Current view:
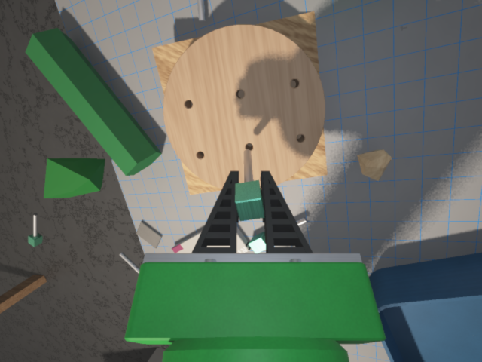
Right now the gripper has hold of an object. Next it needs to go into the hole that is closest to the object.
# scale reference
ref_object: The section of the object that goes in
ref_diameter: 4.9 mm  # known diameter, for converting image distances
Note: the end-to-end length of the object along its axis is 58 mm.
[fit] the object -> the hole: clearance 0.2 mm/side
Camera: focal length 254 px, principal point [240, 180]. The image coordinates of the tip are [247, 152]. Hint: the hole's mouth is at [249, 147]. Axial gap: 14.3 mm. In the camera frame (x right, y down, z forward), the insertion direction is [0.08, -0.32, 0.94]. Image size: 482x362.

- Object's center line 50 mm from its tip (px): [249, 200]
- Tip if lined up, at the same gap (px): [248, 151]

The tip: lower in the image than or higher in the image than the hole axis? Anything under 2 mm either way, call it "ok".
ok

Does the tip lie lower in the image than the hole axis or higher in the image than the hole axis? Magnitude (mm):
Lower, 1.0 mm
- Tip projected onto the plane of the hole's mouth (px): [248, 148]
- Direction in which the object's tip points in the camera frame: [0.00, -0.54, 0.84]

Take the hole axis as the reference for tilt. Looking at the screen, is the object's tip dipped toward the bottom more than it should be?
No

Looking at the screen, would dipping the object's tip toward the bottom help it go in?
Yes

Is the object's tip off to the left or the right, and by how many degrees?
The left, 4°

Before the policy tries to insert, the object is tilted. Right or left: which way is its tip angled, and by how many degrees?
Left, 4 degrees
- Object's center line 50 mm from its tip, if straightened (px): [241, 176]
